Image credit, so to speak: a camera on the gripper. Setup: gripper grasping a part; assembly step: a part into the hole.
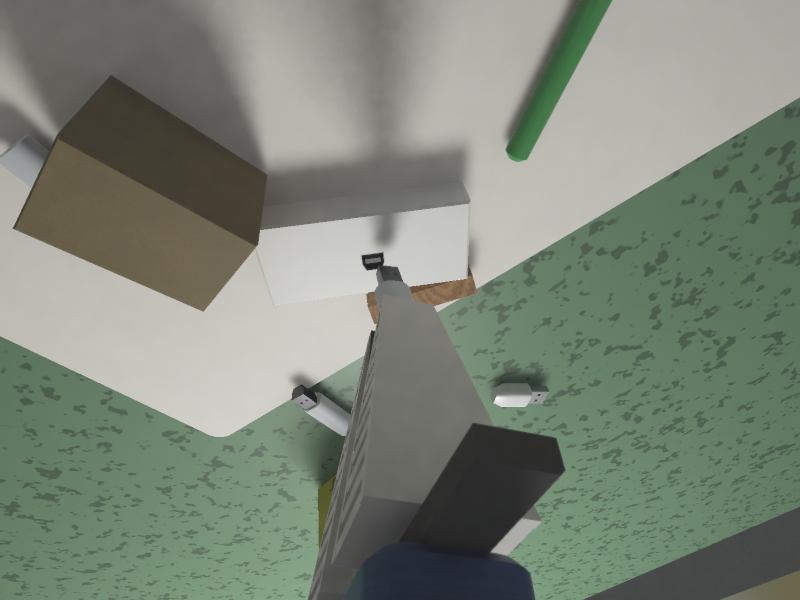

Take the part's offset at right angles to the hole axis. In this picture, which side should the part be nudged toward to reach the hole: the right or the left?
It should be nudged toward the left.

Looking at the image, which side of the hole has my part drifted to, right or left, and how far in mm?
Right, 4.2 mm

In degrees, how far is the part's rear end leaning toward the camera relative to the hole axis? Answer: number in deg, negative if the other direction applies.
3

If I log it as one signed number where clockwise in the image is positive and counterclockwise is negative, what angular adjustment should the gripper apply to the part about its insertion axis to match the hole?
-19°

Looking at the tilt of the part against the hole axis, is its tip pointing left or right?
Left

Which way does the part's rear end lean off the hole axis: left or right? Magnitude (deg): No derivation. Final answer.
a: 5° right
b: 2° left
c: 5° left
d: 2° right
a

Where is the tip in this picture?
(385, 273)

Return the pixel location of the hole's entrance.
(373, 261)

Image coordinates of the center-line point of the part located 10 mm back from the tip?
(390, 288)

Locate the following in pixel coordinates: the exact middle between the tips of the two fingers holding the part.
(399, 323)

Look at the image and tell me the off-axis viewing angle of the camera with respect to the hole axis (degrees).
38°

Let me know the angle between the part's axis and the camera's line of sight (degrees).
37°

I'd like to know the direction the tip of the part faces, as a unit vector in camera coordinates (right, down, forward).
[-0.21, -0.61, 0.76]

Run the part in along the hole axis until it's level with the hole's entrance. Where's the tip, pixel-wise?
(383, 260)

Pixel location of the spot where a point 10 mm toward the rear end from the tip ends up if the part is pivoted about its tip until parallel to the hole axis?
(388, 289)

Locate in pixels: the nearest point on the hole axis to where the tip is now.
(375, 274)
